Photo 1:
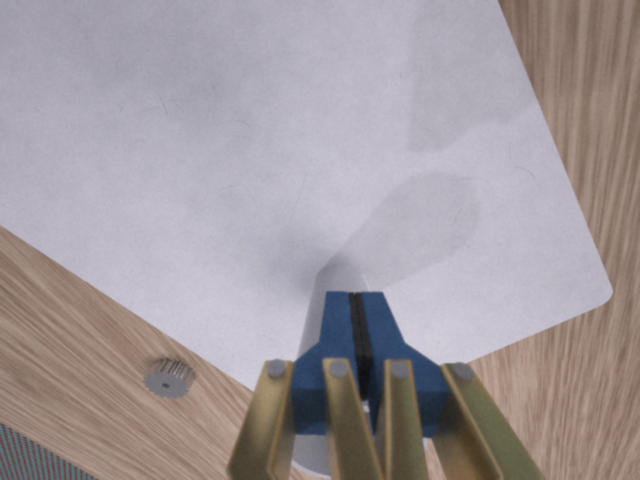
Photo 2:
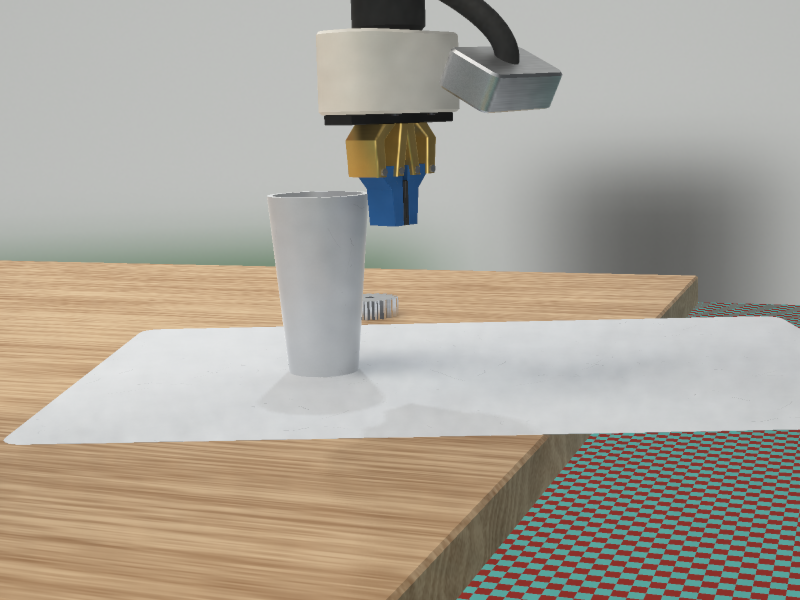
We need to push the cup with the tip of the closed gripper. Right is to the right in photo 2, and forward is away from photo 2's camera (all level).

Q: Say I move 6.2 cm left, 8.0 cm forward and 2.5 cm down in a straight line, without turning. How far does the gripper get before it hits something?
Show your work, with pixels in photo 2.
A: Path of the gripper's tip: (393, 224) to (303, 252)
Height above the table: 9.8 cm to 7.3 cm
After 2.2 cm, a finger hits the cup at (357, 195).
Answer: About 2.2 cm
